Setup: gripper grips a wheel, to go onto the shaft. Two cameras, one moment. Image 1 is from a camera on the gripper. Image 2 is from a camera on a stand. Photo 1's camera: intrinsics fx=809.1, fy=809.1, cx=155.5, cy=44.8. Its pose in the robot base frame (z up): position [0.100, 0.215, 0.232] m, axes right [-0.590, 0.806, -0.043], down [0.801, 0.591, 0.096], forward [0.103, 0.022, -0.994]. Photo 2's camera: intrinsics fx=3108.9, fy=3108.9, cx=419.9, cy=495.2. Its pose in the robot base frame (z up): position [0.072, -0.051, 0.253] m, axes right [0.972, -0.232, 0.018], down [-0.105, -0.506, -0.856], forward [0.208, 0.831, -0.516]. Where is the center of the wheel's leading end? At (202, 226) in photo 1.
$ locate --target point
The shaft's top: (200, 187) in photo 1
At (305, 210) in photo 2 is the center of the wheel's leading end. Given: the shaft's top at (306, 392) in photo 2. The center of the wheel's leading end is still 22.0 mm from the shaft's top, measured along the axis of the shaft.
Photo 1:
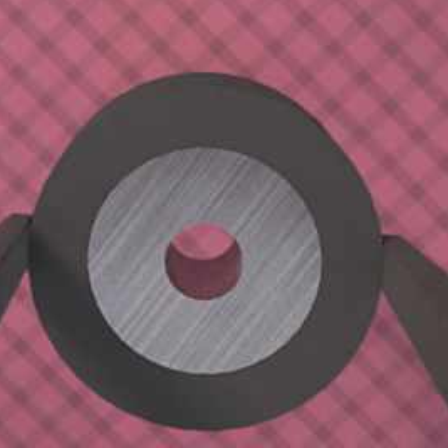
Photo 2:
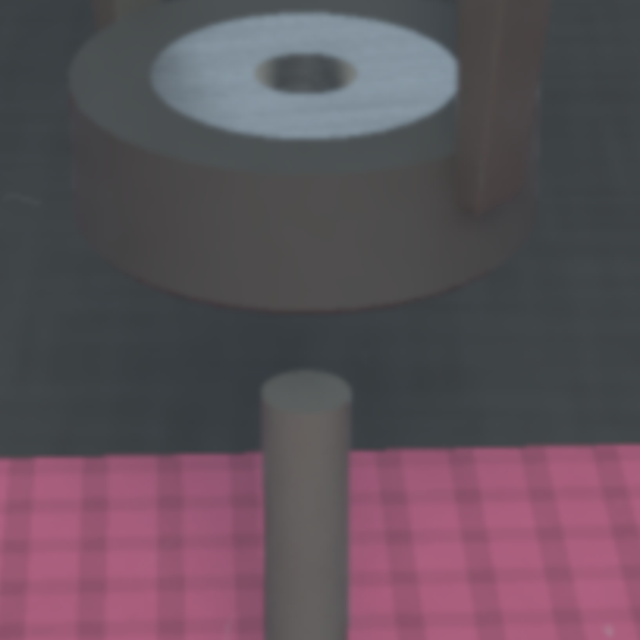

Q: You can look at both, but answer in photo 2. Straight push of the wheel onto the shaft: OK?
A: Yes. It's lined up and straight, so guide it straight on.
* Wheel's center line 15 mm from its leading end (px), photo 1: (203, 260)
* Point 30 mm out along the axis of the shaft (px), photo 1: (203, 243)
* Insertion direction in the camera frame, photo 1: [0.04, -0.10, 0.99]
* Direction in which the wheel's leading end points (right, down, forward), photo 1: [0.04, -0.10, 0.99]
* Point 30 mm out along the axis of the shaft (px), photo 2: (305, 141)
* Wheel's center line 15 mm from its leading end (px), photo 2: (305, 79)
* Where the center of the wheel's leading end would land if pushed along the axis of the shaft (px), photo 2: (306, 392)
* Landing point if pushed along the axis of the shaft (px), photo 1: (200, 187)
